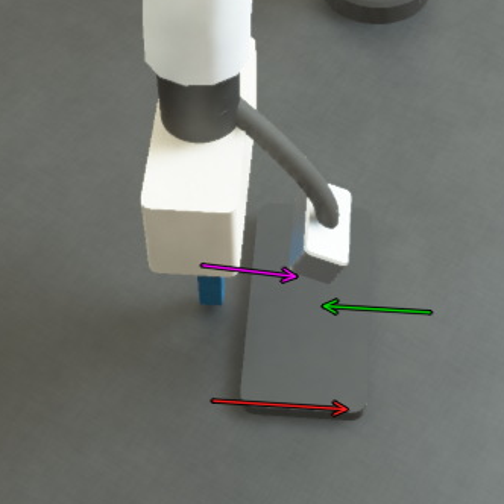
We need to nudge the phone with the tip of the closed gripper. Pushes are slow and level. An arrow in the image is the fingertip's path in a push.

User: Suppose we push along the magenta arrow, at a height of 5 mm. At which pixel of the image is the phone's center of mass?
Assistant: [309, 305]

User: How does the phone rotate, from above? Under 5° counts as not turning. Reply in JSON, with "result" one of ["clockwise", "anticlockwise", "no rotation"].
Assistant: {"result": "clockwise"}
